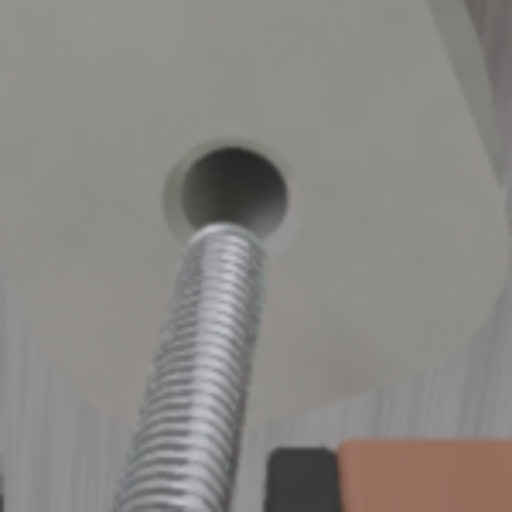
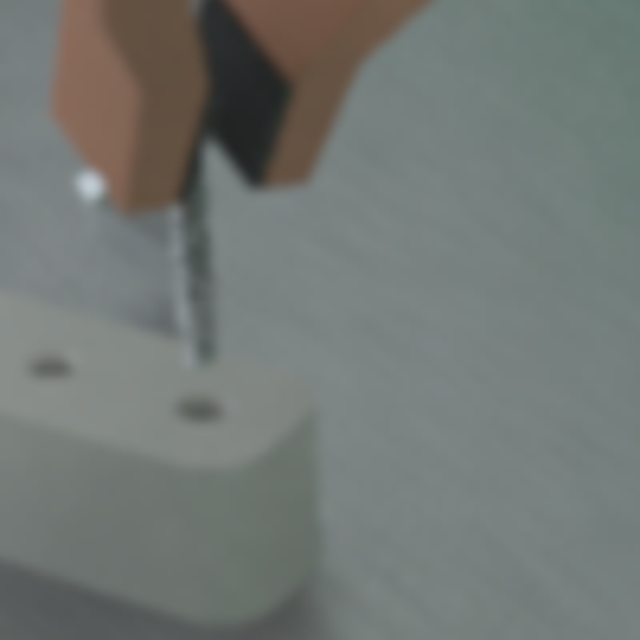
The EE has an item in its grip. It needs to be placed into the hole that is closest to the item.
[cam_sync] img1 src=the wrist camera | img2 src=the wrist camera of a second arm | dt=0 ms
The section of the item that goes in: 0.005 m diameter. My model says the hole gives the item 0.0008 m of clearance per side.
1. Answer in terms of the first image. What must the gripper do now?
It's lined up and straight, so push it straight in.
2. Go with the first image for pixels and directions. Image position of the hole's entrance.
(232, 204)
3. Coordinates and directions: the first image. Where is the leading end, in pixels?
(225, 262)
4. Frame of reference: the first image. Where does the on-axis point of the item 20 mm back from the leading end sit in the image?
(184, 451)
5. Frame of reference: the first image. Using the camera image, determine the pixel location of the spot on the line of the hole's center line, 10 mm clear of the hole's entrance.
(216, 276)
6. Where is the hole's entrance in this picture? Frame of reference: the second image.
(203, 407)
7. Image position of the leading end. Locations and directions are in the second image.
(202, 359)
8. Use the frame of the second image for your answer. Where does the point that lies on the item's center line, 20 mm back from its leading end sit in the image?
(192, 229)
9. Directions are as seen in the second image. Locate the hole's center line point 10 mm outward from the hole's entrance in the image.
(199, 345)
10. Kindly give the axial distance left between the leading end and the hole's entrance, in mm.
7.8 mm
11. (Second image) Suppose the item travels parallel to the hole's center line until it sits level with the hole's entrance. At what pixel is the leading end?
(206, 406)
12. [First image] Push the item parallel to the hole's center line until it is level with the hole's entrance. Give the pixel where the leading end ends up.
(237, 206)
